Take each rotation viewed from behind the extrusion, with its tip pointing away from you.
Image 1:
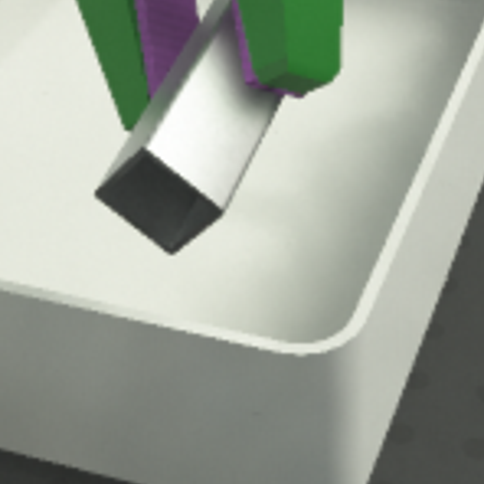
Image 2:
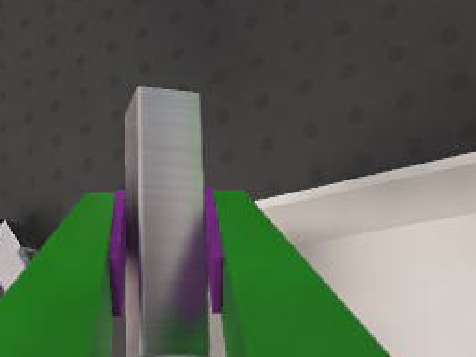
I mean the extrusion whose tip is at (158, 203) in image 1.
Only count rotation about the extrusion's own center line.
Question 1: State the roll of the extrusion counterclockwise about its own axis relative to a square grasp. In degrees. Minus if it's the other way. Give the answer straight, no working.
-15
